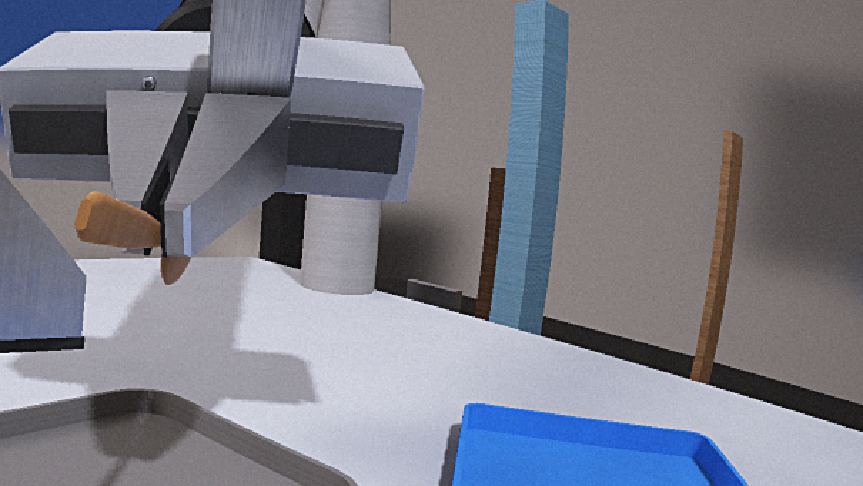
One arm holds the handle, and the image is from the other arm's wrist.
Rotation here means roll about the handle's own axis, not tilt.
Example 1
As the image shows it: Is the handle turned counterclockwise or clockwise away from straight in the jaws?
Clockwise

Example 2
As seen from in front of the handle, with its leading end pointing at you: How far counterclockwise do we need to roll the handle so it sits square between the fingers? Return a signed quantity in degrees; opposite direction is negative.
13

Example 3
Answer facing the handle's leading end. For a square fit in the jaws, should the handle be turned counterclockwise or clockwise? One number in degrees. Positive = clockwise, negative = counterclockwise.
-13

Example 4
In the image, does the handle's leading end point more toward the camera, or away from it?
Toward
